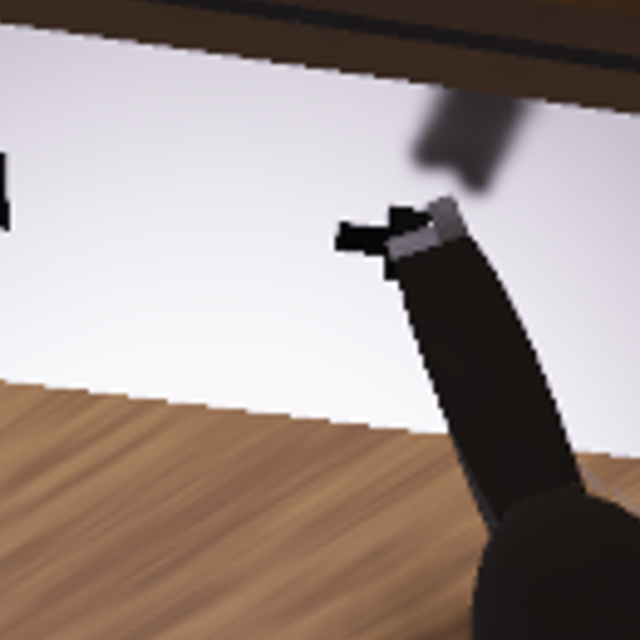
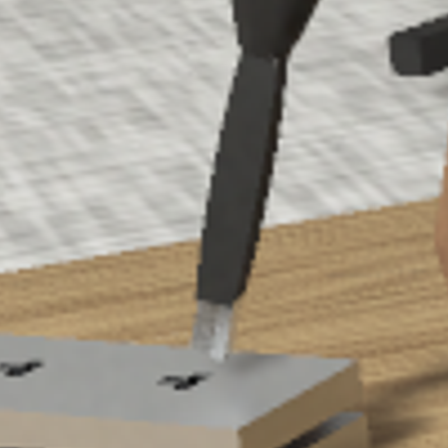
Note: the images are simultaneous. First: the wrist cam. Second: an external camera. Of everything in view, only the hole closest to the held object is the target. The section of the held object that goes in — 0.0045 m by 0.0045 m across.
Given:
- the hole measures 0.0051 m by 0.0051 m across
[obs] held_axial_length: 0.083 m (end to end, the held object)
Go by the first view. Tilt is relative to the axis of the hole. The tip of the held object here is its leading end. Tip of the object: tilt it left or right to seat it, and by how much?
Right by 13°
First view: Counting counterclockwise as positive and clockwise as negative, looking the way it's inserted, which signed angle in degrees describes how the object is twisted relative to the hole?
21°
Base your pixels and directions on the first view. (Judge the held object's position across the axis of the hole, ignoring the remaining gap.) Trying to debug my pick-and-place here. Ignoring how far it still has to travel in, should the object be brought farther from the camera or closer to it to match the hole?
Farther
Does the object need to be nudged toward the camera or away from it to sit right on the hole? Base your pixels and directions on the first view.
Away from it
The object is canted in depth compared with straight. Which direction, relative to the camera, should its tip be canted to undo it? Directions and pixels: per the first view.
Toward the camera
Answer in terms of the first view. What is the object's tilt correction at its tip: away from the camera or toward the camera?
The tip needs 12° toward the camera.
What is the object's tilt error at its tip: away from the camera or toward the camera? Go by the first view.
The tip is off by 12° away from the camera.
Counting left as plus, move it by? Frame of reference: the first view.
2.4 mm
